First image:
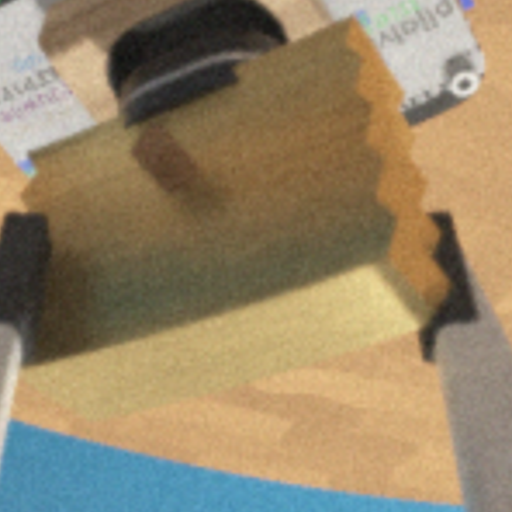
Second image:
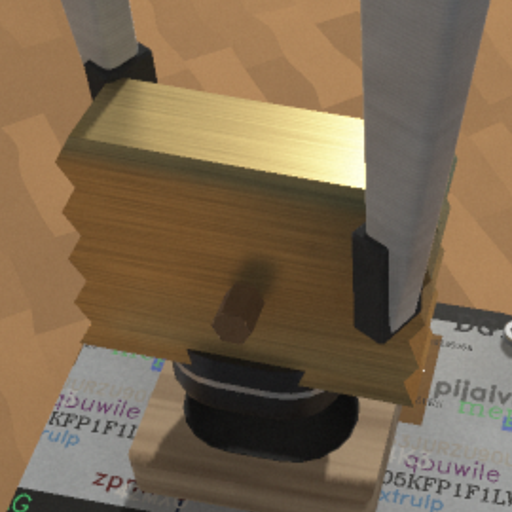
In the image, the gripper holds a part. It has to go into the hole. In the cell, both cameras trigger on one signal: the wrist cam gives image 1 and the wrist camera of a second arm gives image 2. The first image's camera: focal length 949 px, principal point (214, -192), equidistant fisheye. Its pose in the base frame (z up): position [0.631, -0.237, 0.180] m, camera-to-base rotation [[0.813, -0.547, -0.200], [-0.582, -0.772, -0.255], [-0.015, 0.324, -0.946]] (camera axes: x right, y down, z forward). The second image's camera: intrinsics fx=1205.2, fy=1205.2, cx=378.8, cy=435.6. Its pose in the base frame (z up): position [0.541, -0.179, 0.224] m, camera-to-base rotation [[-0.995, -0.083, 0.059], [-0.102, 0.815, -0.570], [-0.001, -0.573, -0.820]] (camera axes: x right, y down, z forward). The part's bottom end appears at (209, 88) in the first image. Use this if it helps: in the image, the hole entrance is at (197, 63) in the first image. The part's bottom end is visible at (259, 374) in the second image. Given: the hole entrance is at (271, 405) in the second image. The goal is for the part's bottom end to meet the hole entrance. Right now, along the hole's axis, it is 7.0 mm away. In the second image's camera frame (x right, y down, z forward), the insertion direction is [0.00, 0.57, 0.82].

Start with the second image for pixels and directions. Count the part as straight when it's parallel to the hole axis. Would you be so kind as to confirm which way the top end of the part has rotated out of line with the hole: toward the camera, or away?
Away
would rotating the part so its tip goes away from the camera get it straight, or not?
yes
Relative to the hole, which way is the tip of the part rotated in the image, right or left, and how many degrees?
Left, 6 degrees
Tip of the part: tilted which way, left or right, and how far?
6° to the left
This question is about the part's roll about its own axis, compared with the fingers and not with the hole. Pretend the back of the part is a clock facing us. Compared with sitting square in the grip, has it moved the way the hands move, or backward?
It has moved backward, 29°.
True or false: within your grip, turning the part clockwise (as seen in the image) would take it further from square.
False
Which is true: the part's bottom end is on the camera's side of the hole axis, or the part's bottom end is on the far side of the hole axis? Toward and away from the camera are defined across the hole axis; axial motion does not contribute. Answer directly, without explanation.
far side
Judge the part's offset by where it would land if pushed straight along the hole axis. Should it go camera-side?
Yes.
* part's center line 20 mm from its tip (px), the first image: (213, 183)
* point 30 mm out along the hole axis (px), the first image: (190, 179)
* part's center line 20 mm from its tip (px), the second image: (260, 287)
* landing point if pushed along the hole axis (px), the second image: (262, 398)
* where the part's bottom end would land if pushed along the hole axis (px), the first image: (210, 63)
